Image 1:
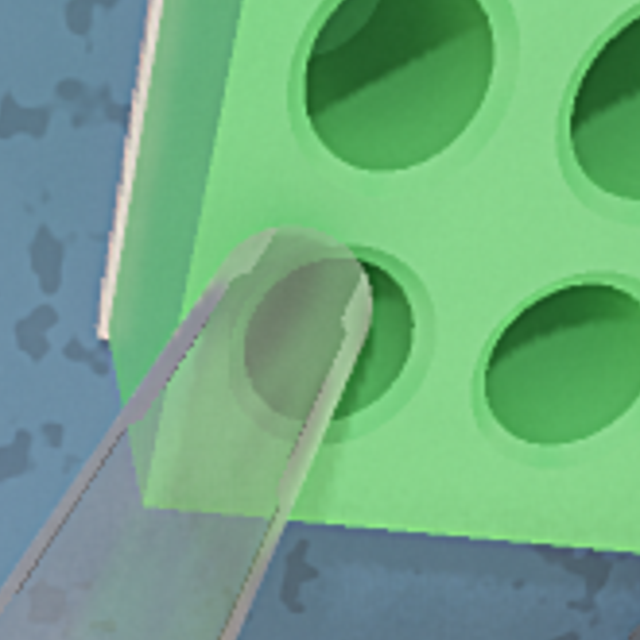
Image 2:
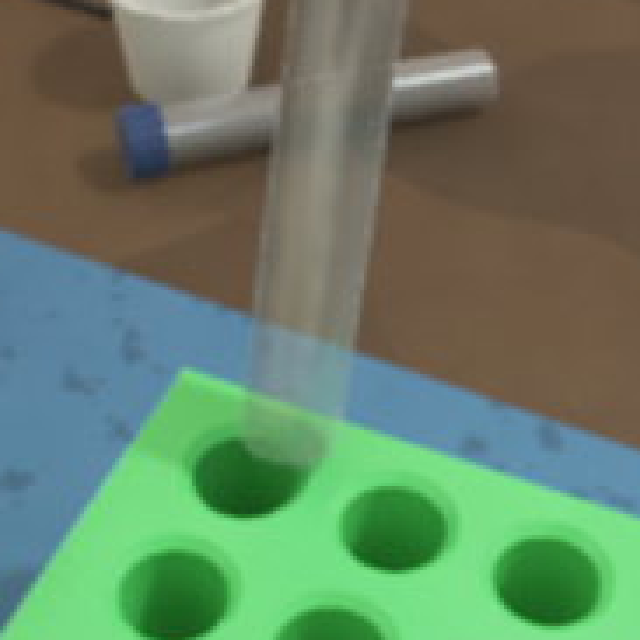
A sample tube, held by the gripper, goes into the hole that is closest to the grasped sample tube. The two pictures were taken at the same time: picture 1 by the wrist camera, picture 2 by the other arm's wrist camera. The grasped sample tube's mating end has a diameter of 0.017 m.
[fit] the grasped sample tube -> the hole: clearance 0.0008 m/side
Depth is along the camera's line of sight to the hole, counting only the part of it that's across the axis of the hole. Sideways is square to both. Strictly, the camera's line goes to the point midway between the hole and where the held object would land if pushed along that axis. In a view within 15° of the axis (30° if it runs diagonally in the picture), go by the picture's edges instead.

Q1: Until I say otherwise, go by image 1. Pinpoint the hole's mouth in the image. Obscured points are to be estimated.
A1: (331, 349)

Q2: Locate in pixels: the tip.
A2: (290, 305)

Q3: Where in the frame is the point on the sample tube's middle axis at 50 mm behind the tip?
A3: (178, 511)

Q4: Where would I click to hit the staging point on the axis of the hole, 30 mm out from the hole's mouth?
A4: (390, 471)

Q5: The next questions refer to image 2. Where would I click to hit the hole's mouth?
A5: (245, 469)

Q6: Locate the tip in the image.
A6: (287, 443)

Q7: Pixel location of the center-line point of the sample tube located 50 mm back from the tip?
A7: (325, 167)

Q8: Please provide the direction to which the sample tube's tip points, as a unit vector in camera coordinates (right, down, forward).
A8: [-0.13, 0.89, 0.44]

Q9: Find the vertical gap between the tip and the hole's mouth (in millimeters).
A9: 2.7 mm

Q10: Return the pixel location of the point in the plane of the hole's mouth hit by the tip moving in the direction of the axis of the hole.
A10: (287, 453)

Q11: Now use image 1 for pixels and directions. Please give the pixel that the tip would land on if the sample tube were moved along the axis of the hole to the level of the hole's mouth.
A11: (286, 296)

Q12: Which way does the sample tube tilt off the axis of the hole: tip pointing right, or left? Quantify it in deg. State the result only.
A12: Right, 17 degrees

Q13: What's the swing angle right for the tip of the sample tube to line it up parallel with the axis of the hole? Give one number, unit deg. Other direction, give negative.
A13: -17

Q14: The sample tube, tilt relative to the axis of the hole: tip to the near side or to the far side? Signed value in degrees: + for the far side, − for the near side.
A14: 11

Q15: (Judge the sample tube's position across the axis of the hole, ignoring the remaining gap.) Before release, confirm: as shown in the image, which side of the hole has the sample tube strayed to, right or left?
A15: Left

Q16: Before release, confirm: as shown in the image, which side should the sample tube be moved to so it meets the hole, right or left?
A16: Right

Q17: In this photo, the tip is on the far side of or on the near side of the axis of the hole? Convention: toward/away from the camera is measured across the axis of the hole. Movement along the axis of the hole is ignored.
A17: Near side

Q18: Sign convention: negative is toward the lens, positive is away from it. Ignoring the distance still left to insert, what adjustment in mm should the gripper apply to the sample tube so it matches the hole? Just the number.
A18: 7.9

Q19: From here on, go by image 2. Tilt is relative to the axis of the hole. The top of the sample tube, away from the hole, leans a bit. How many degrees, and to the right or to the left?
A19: 7° to the right

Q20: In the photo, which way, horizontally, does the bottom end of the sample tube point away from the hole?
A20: Left

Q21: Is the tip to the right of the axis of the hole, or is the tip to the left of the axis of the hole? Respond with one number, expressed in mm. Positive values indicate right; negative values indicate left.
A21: 7.4
